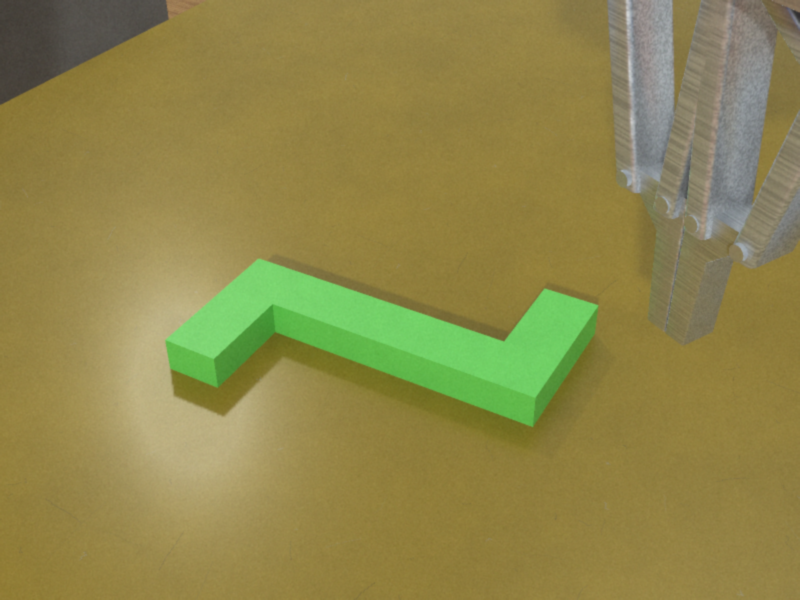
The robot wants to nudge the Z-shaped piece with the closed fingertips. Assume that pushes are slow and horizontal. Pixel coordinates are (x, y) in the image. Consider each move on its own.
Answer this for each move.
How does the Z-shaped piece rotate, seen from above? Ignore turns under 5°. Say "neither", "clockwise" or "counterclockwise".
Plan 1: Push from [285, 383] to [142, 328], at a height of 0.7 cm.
clockwise
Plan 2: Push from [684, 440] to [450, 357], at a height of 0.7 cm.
neither
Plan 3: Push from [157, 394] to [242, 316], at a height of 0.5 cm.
clockwise
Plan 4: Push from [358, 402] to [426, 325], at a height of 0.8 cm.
counterclockwise
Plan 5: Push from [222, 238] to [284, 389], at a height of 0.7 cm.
counterclockwise
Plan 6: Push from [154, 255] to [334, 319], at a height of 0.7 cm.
neither
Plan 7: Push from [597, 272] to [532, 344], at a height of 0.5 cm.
clockwise
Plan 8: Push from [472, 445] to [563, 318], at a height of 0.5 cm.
counterclockwise
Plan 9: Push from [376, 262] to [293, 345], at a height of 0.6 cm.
counterclockwise
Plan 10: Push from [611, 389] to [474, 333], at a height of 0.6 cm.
counterclockwise
